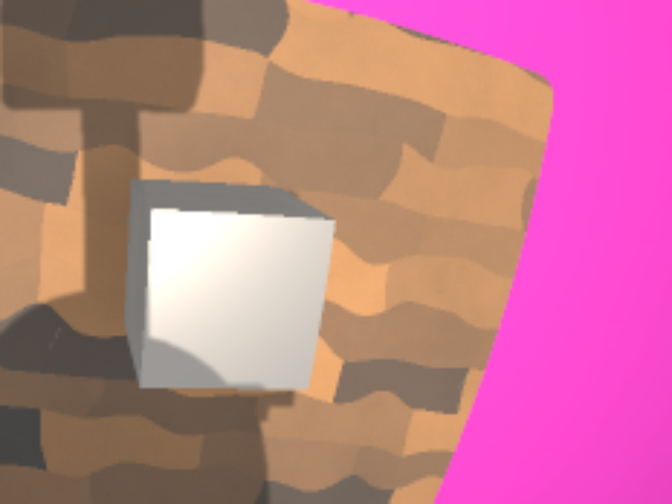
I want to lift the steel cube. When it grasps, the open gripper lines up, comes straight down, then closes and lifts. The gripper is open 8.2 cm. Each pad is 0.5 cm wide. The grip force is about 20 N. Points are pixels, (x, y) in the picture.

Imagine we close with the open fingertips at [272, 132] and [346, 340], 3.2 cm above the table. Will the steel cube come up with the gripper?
No
